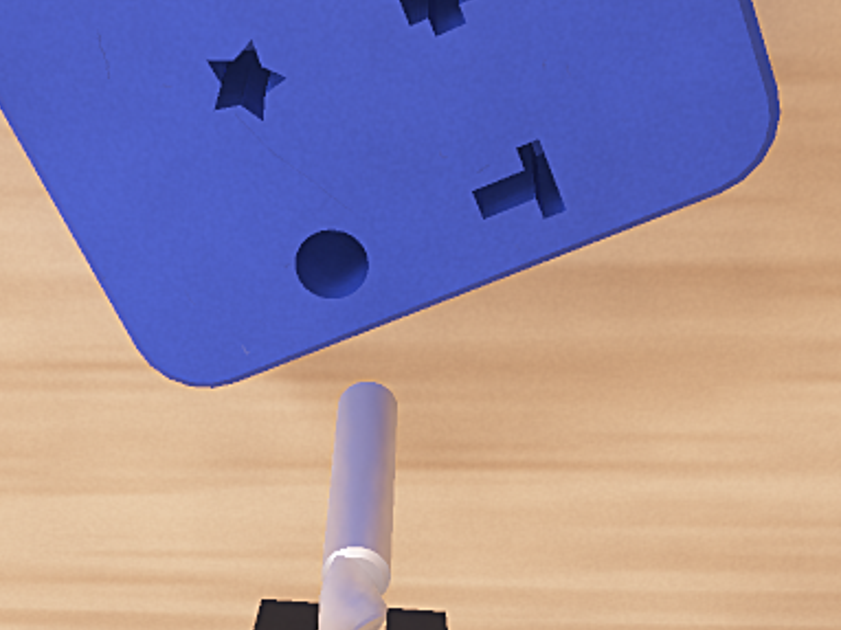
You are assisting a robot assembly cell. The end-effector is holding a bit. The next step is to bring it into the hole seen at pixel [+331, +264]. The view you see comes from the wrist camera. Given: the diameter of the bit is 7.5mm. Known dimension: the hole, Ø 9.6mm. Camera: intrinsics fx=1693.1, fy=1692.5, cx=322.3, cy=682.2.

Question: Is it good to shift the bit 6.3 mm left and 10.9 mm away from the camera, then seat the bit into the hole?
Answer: No. That move goes the wrong way. Move the bit 6.3 mm left and 10.9 mm towards the camera. Then push it straight in.
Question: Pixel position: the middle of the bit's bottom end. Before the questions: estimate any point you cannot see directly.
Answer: [367, 405]
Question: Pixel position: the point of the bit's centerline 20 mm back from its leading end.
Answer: [362, 489]
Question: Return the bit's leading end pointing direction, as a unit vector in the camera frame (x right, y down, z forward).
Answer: [0.06, -0.62, 0.79]
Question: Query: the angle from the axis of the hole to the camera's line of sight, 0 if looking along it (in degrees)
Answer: 24
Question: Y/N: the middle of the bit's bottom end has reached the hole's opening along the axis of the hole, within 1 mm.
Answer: No
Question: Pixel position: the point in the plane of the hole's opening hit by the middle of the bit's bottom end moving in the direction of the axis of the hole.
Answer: [372, 345]
